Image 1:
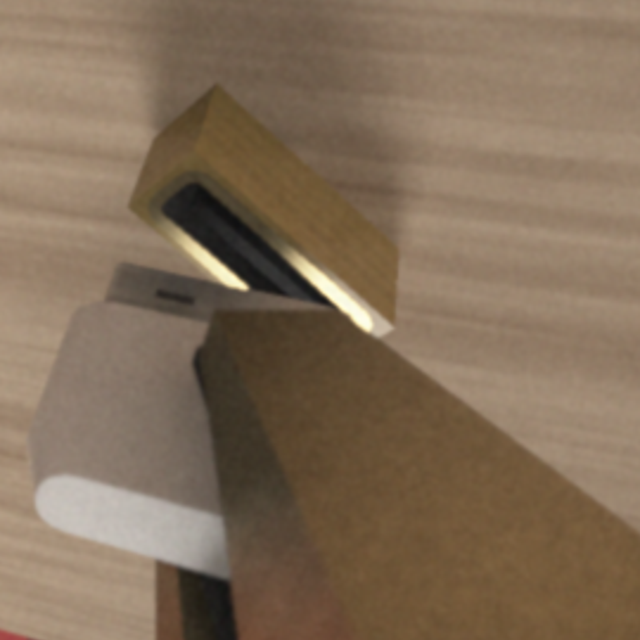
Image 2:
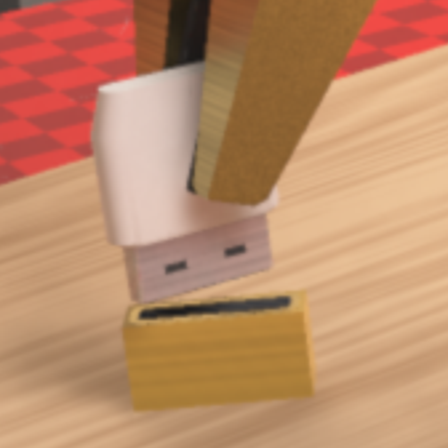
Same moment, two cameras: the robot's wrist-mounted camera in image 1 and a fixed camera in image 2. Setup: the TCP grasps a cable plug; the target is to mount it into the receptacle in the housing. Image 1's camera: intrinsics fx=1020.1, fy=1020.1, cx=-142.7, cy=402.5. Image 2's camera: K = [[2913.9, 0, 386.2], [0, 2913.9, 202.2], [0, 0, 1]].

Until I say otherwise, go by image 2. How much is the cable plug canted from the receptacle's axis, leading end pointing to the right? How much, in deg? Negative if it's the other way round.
0
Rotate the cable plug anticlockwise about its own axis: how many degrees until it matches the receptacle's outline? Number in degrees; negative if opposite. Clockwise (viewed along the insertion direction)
-33
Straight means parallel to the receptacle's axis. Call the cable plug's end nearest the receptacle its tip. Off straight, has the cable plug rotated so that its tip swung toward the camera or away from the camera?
Toward the camera
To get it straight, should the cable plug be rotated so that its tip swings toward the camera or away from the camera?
Away from the camera
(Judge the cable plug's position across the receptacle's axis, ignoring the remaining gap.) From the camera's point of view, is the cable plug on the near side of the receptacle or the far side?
The near side.
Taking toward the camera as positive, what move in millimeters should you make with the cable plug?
-2 mm
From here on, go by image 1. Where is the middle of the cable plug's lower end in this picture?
(226, 303)
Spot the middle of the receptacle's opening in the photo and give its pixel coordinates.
(259, 267)
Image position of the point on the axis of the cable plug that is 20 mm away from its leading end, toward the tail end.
(201, 442)
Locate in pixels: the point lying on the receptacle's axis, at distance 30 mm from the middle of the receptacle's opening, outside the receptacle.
(210, 496)
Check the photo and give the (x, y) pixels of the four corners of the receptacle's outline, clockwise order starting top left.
(156, 208), (194, 177), (362, 325), (319, 350)
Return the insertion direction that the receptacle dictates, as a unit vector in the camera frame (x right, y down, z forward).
[0.38, -0.67, 0.64]
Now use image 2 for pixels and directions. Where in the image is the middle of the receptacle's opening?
(214, 308)
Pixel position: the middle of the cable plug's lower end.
(202, 284)
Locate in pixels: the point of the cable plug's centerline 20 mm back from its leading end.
(183, 147)
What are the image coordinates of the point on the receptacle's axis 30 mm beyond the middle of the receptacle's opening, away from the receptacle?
(188, 108)
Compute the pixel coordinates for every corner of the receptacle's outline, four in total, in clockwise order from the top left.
(140, 308), (292, 295), (290, 308), (136, 321)
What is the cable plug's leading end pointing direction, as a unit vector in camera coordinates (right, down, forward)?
[0.12, 0.96, 0.26]
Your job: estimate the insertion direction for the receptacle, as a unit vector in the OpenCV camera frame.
[0.10, 0.94, 0.33]
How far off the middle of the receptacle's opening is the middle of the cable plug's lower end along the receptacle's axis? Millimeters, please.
5 mm
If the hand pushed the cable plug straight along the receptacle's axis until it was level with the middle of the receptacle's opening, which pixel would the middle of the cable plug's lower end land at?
(207, 314)
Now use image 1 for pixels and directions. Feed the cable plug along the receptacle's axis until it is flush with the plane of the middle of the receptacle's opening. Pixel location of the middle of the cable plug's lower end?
(233, 273)
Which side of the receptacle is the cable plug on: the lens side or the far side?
the far side
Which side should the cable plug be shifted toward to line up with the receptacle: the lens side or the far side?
the lens side
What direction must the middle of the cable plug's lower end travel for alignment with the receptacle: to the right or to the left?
Right
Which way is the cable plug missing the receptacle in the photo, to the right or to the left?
It's missing it to the left.
